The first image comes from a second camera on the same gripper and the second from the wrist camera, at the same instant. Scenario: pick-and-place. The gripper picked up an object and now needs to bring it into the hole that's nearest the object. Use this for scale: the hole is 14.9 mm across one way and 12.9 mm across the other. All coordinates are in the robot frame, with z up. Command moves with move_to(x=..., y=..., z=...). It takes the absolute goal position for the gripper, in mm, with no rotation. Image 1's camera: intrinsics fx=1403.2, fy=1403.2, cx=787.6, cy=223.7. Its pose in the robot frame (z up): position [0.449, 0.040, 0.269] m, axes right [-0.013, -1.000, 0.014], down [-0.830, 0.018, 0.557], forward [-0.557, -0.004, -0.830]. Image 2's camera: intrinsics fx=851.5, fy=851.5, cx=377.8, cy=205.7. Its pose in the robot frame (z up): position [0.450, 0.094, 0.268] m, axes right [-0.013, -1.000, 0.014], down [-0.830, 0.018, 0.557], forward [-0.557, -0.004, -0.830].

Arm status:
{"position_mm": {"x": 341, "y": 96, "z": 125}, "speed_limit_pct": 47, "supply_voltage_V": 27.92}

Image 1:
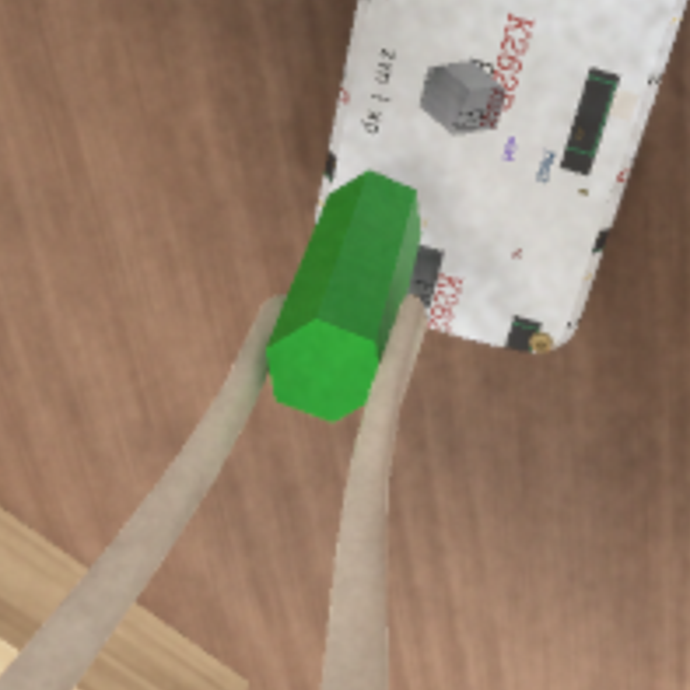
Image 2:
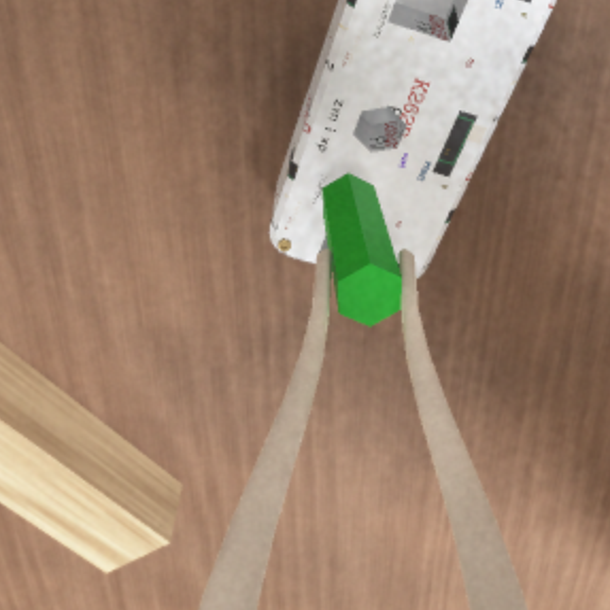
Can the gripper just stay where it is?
move_to(x=341, y=96, z=125)
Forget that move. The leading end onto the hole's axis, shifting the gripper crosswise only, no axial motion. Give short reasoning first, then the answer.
Now at {"x": 341, "y": 96, "z": 125}
Move by {"x": 3, "y": -8, "z": 0}
x: 341 + 3 = 344
y: 96 - 8 = 88
z: 125 + 0 = 125
Final answer: move_to(x=344, y=88, z=125)
